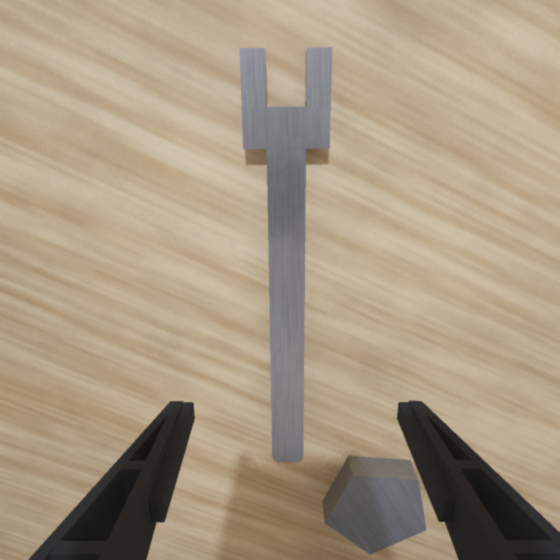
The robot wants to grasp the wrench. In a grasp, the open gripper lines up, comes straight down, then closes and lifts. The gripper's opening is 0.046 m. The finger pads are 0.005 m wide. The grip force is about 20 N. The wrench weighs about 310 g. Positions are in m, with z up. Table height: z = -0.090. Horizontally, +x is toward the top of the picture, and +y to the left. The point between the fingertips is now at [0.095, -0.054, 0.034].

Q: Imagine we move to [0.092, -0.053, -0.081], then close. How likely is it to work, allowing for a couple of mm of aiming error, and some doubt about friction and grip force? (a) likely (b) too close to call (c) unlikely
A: b

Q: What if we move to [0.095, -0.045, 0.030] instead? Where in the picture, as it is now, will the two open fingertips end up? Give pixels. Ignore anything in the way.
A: [160, 399] and [355, 399]

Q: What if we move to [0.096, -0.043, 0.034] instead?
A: [147, 408] and [350, 408]
